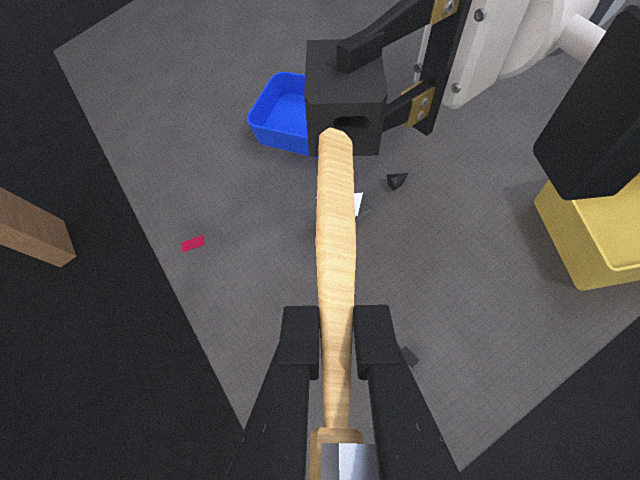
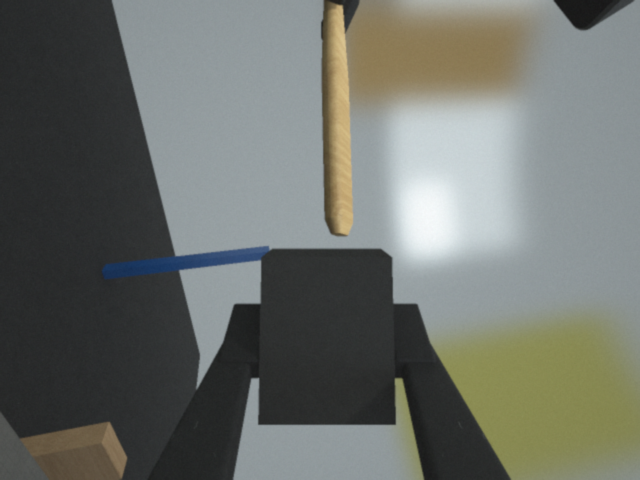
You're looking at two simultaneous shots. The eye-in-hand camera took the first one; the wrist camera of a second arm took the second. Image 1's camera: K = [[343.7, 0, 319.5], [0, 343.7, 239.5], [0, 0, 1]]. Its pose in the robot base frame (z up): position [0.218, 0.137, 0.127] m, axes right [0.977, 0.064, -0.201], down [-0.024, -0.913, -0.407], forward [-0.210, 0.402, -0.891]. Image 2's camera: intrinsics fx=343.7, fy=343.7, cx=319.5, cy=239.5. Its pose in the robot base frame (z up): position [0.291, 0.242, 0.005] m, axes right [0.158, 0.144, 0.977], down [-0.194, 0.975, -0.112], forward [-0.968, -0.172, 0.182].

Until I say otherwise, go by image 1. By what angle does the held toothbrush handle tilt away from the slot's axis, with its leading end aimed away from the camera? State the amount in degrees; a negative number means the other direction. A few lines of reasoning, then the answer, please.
Leading end at (335, 133)
50 mm back along its center line: (336, 250)
If it were straight, that would be at (339, 248)
The difference has a component of 1.6 px farther from the camera
At about 1.72 px/mm, that's 1.6 / 1.72 = 0.9 mm
Its rear end leans asin(0.9 / 50) = 1° that way, so its leading end points closer to the camera
Answer: -1
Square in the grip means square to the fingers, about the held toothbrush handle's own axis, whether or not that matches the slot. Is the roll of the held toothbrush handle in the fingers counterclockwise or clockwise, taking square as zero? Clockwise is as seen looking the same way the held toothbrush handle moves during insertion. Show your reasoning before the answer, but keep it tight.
Across its leading end, its midline runs from (326, 129) to (345, 136)
Square in the fingers, that would run from (325, 133) to (346, 133)
So it's rolled about 24° clockwise
Answer: Clockwise
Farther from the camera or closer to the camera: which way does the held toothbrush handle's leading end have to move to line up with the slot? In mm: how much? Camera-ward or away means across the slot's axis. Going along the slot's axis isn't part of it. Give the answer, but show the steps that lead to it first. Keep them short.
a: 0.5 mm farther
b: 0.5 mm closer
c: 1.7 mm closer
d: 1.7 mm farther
Image 1: leading end at (335, 133), slot at (351, 123)
Image 2: leading end at (339, 234), slot at (339, 251)
Let g be the gap along the axis, d the offset away from image 1's camera, and s the offset to the right in image 1
s ≈ -5.9 mm
In image 1 it looks 2.7 mm out along the axis: 0.63 g + 0.77 d + 0.03 s = 2.7
In image 2 it looks 4.8 mm out along the axis: 1.0 g + 0.01 d + 0.07 s = 4.8
Solving: g = 5.2 mm, d = -0.5 mm
Answer: a
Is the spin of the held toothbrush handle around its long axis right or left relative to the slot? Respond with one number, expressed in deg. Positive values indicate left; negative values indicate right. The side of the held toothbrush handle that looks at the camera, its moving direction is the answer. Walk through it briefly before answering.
Across its leading end, its midline runs from (326, 129) to (345, 136)
Matched to the slot, that would run from (325, 133) to (346, 133)
So it's rolled about 24° right
Answer: -24
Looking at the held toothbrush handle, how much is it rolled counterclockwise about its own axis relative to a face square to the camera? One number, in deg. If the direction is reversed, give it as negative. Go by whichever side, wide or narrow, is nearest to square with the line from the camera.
-24
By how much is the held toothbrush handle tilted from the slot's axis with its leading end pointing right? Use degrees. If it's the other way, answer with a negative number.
1
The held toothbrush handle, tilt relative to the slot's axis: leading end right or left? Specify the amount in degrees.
1 degree right
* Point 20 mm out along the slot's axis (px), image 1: (353, 162)
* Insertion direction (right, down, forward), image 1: [0.01, -0.85, 0.53]
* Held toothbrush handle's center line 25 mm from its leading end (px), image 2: (337, 150)
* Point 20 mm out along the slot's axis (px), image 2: (339, 178)
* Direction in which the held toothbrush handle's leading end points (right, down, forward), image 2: [0.02, 0.99, -0.13]
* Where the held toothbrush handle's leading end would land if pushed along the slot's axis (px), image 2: (339, 253)
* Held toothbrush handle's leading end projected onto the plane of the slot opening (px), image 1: (335, 123)
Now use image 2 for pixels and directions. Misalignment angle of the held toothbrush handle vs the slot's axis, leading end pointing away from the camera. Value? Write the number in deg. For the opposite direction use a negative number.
-1
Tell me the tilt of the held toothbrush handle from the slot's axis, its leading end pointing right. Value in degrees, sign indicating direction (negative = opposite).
1
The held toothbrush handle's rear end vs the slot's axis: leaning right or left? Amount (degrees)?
1 degree left
